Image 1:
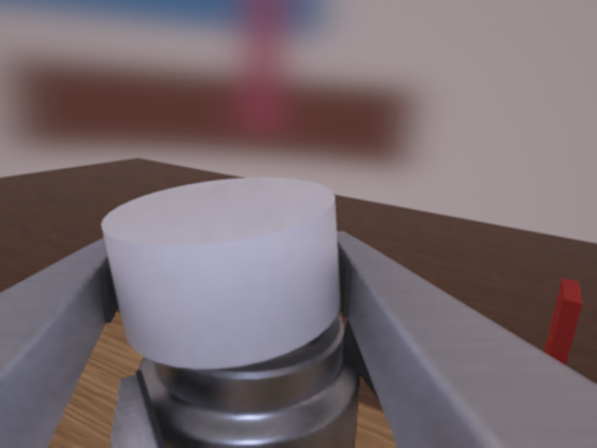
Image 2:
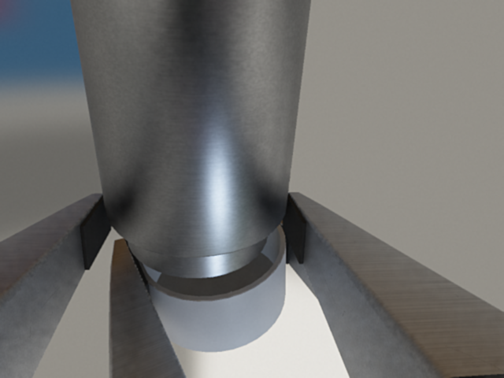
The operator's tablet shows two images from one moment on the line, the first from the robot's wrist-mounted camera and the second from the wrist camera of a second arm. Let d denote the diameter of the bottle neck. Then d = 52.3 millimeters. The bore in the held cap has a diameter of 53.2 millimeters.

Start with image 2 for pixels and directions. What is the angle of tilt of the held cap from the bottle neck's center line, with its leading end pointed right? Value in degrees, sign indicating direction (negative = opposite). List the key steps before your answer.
Leading end at (211, 242)
20 mm back along its center line: (216, 278)
If it were straight, that would be at (211, 279)
The difference has a component of 5.0 px right
At about 2.43 px/mm, that's 5.0 / 2.43 = 2.1 mm
Its back end leans asin(2.1 / 20) = 6° that way, so its leading end points left
Final answer: -6
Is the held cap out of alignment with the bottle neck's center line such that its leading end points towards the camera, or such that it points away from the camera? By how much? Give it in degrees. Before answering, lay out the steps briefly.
Leading end at (211, 242)
20 mm back along its center line: (216, 278)
If it were straight, that would be at (211, 279)
The difference has a component of 1.3 px away from the camera
At about 1.74 px/mm, that's 1.3 / 1.74 = 0.7 mm
Its back end leans asin(0.7 / 20) = 2° that way, so its leading end points towards the camera
Final answer: towards, 2 degrees
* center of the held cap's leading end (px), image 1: (234, 305)
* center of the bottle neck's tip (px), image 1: (250, 318)
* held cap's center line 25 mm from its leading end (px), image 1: (223, 218)
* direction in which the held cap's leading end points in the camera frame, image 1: [0.08, 0.95, 0.32]
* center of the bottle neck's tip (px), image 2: (199, 230)
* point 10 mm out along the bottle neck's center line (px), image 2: (199, 251)
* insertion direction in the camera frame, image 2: [0.05, -0.85, -0.53]
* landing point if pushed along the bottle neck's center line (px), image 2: (211, 231)
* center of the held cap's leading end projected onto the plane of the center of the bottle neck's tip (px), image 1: (235, 323)
